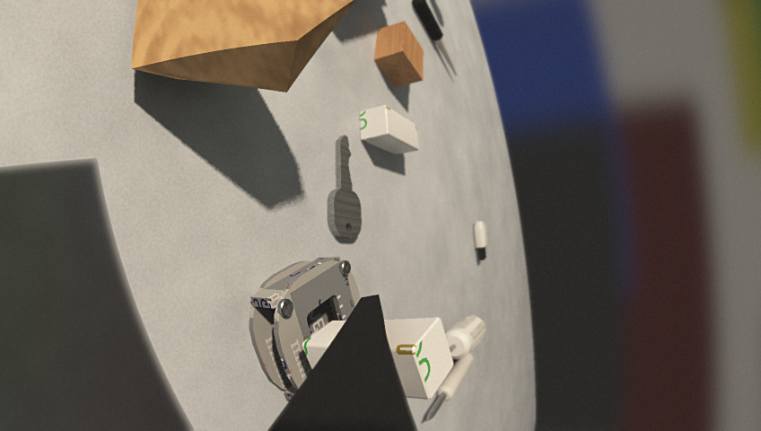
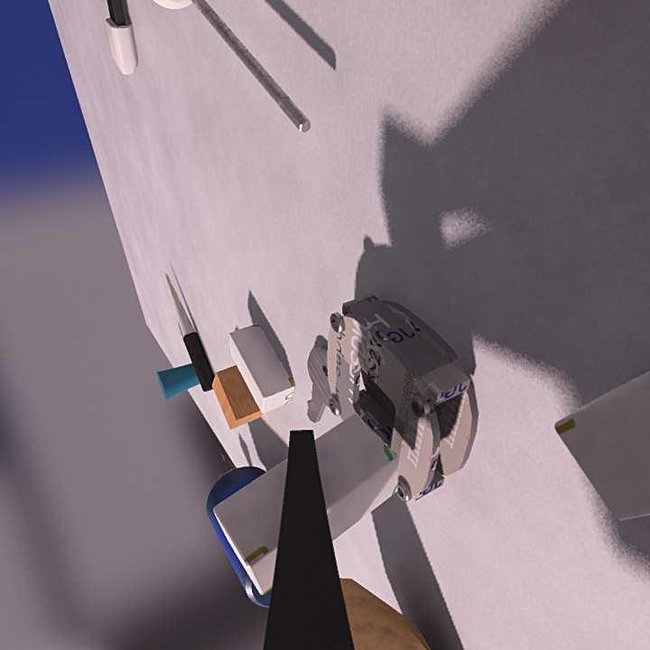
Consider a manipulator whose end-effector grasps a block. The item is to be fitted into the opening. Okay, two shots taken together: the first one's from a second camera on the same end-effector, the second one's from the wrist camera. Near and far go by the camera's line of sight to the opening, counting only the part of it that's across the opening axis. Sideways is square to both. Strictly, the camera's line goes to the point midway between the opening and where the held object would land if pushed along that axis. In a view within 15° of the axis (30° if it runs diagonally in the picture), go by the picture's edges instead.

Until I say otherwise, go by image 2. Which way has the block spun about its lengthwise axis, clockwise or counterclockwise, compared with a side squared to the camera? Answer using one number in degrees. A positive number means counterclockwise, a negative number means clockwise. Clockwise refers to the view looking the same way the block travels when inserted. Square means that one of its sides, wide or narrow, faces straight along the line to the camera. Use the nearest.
27
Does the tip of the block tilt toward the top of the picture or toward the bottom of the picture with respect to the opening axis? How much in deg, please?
up, 8 degrees
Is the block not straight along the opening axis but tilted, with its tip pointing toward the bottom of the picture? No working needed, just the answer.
no
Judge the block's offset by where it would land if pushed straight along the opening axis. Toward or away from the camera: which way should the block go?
Away from the camera
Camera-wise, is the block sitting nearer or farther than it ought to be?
nearer
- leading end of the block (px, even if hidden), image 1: [326, 352]
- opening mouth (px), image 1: [327, 326]
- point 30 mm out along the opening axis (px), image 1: [415, 333]
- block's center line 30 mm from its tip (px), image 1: [418, 357]
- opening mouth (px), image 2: [372, 406]
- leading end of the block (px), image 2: [376, 451]
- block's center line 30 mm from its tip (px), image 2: [257, 537]
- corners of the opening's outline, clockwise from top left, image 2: [355, 361], [396, 405], [389, 452], [352, 407]
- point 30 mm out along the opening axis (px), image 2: [257, 459]
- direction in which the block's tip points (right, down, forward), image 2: [0.80, -0.46, 0.38]
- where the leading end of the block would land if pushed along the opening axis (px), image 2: [403, 437]
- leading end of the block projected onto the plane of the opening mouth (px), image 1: [306, 349]
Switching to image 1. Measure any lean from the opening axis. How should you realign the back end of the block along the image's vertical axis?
Tilt it down
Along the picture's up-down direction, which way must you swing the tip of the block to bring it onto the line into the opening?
Upward
